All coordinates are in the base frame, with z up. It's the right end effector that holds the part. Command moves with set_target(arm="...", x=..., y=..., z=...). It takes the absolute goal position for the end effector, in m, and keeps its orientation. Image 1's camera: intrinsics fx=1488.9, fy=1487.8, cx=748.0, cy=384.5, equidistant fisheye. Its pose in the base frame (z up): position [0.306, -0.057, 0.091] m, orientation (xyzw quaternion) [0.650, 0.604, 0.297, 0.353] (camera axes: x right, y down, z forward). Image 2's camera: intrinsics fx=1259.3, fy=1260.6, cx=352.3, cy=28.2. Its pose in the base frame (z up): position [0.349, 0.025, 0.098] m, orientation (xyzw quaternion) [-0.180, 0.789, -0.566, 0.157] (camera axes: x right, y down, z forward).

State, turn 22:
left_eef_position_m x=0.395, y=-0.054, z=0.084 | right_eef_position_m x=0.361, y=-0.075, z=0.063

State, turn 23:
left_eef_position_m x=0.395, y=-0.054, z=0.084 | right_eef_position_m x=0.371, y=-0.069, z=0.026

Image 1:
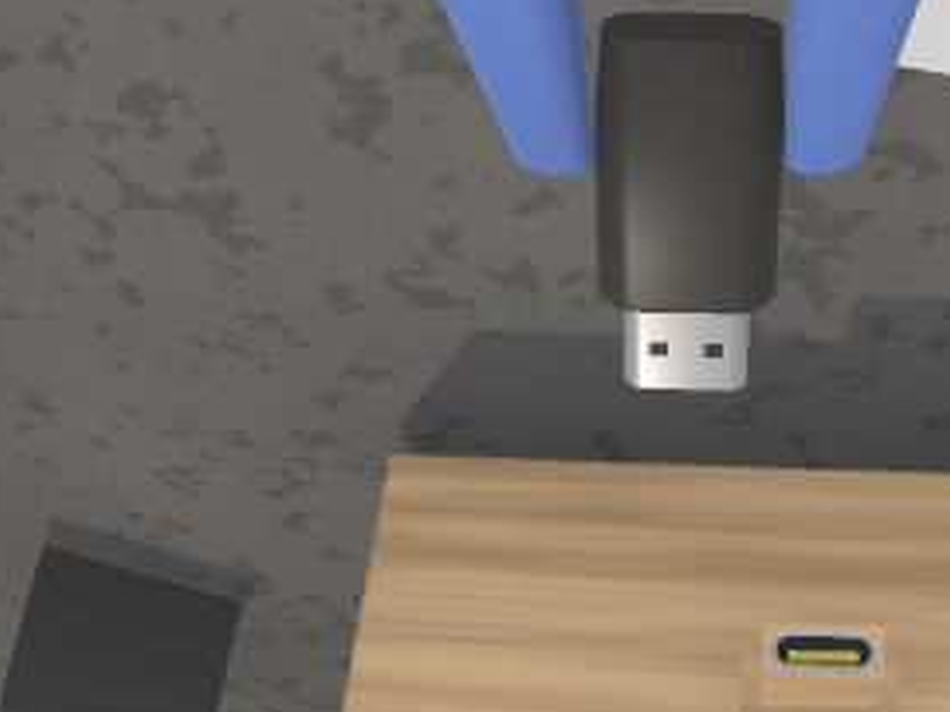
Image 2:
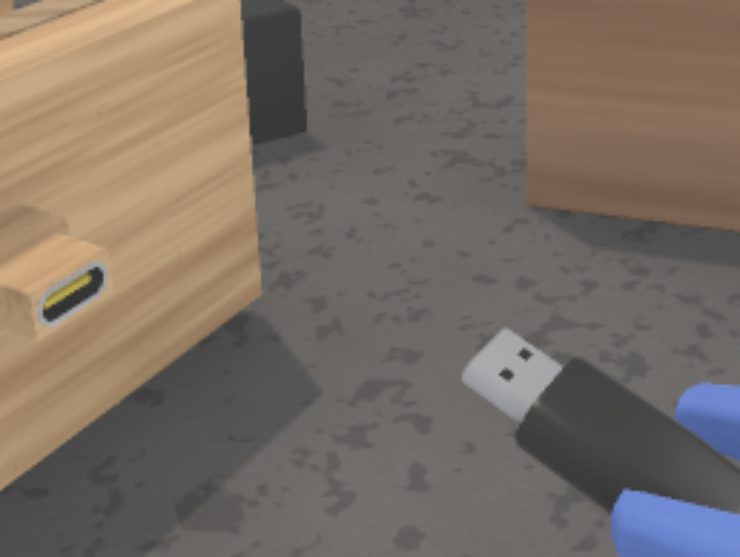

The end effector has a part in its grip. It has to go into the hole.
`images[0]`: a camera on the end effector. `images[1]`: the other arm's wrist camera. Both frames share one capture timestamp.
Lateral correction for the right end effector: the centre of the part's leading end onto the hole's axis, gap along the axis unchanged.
set_target(arm="right", x=0.372, y=-0.058, z=0.026)
